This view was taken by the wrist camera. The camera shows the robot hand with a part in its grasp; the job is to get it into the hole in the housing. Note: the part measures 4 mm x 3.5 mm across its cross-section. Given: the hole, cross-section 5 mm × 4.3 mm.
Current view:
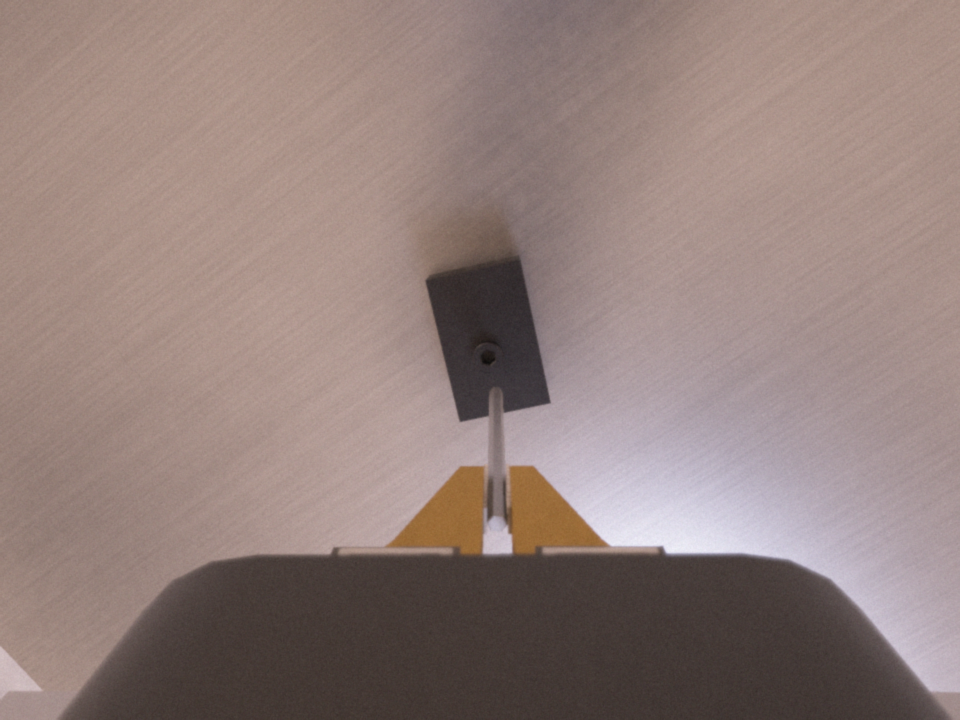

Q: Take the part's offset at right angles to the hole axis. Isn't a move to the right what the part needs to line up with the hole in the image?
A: No

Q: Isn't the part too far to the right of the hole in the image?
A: Yes

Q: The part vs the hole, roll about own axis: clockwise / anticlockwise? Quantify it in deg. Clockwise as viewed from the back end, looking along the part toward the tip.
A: anticlockwise, 9.1°

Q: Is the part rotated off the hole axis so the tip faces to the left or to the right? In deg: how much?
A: left, 0.4°

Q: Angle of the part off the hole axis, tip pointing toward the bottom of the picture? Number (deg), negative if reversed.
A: -2.1

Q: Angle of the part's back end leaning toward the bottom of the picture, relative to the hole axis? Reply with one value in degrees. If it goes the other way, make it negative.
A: 2.1

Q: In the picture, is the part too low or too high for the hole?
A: It's too low in the picture.

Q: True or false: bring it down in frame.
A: False
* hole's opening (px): [488, 358]
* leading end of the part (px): [495, 392]
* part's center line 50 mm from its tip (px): [496, 459]
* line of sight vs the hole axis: 13.0°
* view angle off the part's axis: 18.0°
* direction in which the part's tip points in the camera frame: [0.02, -0.26, 0.96]
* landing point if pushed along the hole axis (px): [496, 382]
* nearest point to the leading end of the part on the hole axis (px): [487, 367]
